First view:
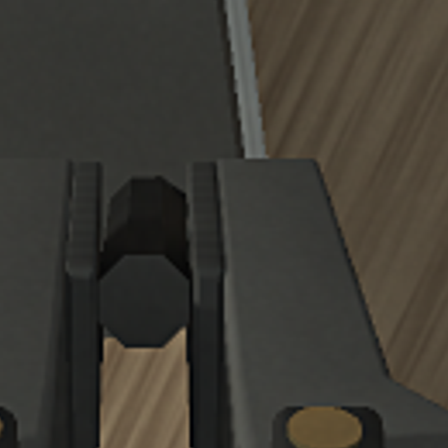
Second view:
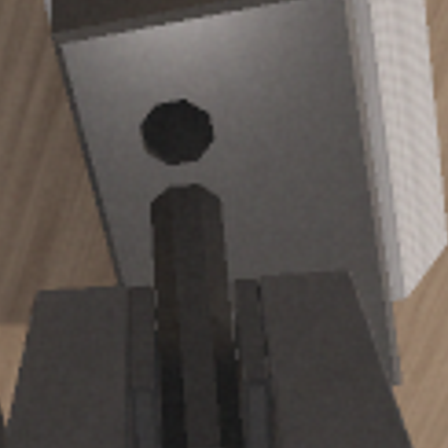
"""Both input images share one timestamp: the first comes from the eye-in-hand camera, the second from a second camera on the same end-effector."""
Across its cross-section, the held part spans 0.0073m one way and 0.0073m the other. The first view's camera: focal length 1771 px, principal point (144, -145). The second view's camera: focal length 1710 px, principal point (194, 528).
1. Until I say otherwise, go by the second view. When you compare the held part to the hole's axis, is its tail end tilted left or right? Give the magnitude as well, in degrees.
0.5° right
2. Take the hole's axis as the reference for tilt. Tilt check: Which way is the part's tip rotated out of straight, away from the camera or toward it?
The tip is rotated 8.6° toward the camera.
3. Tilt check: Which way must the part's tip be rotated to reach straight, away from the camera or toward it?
The tip must be rotated 8.6° away from the camera.
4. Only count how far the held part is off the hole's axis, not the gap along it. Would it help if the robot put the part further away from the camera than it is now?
No
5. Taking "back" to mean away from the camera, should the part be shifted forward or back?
forward
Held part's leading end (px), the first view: (146, 215)
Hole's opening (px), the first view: (151, 212)
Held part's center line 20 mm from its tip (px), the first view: (145, 259)
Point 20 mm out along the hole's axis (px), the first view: (151, 286)
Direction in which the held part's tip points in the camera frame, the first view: [0.01, 0.01, 1.00]
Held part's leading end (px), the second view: (186, 211)
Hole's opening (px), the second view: (176, 133)
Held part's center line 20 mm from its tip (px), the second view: (196, 353)
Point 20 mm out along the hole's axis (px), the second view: (183, 242)
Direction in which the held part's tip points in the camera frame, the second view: [-0.05, -0.80, 0.60]
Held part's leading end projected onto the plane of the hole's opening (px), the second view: (182, 159)
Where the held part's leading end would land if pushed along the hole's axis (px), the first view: (146, 182)
